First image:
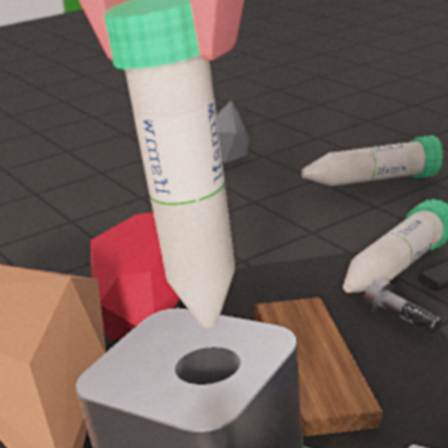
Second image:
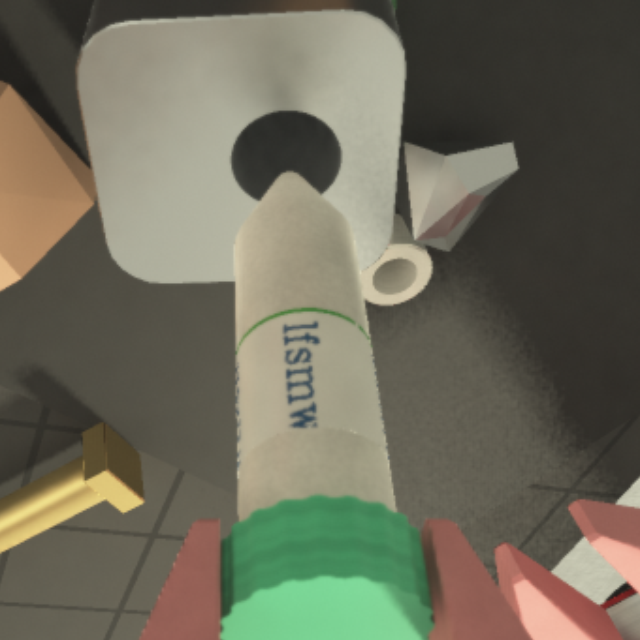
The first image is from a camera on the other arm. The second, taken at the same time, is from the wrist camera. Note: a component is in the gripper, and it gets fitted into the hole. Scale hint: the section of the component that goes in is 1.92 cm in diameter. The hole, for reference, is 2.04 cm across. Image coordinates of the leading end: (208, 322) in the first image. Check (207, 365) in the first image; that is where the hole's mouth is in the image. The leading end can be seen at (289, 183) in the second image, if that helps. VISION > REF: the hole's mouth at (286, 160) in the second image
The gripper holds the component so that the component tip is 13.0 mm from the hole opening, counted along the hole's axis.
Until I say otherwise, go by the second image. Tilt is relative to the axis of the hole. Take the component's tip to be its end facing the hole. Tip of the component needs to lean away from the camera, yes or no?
Yes
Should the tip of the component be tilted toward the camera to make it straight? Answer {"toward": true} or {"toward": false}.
{"toward": false}
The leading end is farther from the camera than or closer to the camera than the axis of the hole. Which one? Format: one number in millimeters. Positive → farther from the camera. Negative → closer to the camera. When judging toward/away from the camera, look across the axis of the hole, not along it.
-3.6
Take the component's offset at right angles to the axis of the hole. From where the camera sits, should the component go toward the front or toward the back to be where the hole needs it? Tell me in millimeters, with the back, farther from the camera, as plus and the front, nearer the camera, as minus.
+3.6 mm
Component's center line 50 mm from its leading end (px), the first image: (181, 156)
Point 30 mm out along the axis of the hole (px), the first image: (193, 277)
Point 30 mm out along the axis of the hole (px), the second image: (290, 261)
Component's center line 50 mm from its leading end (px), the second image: (307, 401)
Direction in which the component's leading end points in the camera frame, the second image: [0.00, -0.74, 0.67]
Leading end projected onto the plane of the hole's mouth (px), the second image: (287, 143)
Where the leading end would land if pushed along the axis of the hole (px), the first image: (214, 359)
